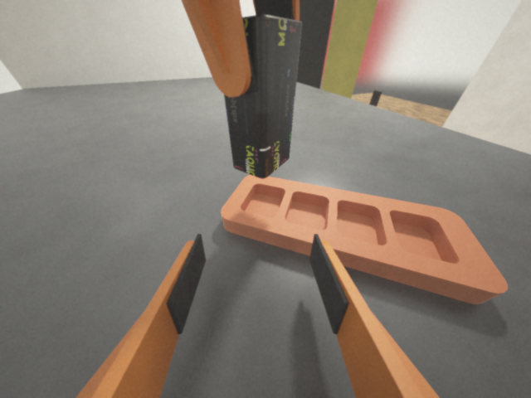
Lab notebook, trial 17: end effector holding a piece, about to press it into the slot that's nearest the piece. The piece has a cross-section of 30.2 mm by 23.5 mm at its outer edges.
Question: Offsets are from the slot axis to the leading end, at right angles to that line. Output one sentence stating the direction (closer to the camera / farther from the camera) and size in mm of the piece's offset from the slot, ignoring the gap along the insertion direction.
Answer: The piece is 3 mm closer to the camera.

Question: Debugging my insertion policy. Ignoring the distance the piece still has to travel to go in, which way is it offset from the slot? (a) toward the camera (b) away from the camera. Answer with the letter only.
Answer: a

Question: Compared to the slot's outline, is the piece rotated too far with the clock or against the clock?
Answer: with
